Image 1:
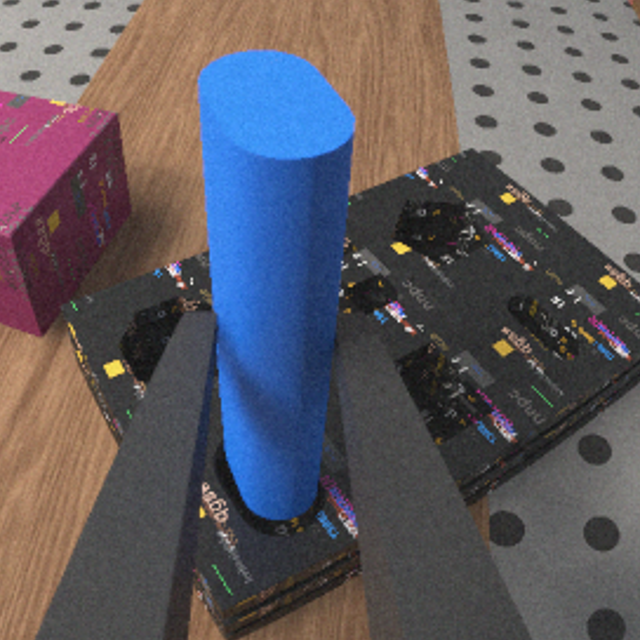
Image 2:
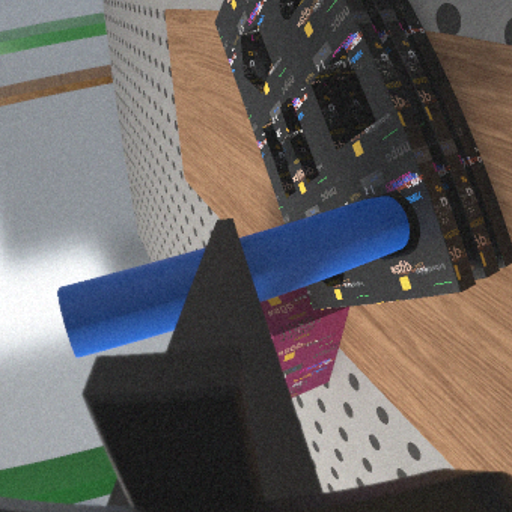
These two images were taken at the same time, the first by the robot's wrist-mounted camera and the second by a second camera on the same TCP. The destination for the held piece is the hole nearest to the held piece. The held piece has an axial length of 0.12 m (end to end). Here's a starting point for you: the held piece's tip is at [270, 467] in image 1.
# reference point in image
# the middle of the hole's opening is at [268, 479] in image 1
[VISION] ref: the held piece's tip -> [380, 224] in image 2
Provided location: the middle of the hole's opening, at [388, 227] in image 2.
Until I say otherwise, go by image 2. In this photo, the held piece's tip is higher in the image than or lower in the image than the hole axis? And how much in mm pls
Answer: Higher, 2.1 mm
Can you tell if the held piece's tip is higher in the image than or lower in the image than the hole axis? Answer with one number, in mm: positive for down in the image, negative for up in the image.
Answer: -2.1
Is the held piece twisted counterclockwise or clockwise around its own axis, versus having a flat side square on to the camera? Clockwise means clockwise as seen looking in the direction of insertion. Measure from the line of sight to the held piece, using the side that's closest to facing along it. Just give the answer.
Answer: Clockwise
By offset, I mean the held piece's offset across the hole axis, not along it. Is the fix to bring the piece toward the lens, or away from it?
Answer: Toward the lens, 2.6 mm.
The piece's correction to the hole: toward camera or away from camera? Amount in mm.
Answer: Toward camera, 2.6 mm.
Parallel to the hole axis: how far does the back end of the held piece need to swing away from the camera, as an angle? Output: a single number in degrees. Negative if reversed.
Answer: 0
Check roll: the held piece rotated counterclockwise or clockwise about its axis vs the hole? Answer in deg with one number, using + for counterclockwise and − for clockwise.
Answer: -10
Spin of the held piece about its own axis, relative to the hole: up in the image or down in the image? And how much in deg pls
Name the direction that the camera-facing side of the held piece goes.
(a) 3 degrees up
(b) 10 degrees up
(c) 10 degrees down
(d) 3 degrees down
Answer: c
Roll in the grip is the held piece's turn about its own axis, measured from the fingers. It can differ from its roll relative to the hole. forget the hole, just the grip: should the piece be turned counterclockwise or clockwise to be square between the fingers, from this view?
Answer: clockwise
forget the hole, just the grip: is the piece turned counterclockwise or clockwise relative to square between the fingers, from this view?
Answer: counterclockwise
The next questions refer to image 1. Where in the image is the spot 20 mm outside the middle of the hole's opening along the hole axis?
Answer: [268, 443]
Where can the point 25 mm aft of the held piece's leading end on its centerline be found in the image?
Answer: [270, 419]
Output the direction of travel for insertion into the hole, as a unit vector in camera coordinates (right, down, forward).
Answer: [0.00, 0.79, 0.62]
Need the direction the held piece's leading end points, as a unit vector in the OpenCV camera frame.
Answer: [0.00, 0.79, 0.62]
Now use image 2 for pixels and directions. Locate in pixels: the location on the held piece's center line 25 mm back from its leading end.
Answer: [328, 242]
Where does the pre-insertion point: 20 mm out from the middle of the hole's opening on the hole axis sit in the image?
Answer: [346, 242]
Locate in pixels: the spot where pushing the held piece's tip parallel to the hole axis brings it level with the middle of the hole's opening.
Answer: [382, 223]
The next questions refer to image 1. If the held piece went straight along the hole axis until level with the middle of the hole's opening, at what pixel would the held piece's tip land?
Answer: [270, 469]
